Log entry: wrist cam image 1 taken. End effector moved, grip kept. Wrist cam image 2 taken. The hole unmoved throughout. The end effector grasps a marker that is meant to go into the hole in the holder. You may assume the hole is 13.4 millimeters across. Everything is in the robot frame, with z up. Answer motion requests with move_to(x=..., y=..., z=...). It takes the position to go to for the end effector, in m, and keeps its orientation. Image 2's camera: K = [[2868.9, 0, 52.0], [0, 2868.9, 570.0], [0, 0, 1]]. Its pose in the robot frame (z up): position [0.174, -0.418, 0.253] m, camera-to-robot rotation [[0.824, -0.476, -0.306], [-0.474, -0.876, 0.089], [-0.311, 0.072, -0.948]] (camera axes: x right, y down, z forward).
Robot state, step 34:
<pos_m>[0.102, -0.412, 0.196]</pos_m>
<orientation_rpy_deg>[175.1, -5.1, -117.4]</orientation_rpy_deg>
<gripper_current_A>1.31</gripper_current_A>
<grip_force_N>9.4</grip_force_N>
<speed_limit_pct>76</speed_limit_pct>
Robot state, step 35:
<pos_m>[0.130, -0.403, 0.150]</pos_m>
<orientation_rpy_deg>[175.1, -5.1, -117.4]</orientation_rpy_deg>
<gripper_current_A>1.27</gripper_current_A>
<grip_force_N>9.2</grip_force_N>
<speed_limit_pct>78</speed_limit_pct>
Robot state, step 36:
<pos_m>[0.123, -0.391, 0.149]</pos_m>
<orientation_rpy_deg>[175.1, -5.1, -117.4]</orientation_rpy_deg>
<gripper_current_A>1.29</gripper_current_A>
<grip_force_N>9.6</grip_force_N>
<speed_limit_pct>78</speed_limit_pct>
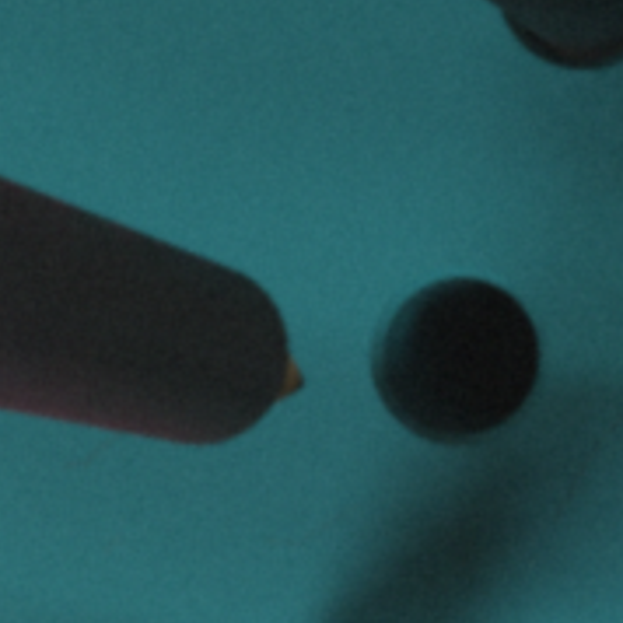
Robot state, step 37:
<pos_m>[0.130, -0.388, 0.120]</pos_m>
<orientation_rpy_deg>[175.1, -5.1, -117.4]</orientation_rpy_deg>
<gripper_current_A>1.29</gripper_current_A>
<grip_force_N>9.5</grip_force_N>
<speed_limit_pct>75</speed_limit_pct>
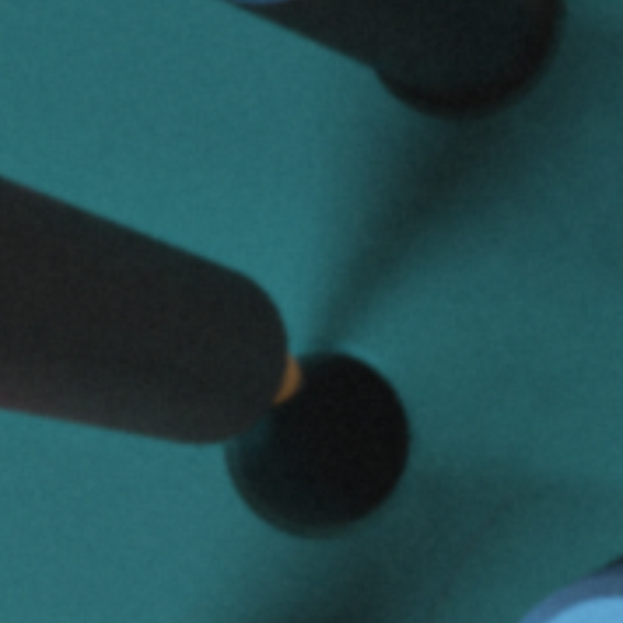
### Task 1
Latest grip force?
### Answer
9.5 N

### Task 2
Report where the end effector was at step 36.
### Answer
[0.123, -0.391, 0.149]

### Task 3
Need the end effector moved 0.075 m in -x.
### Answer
move_to(x=0.055, y=-0.388, z=0.120)
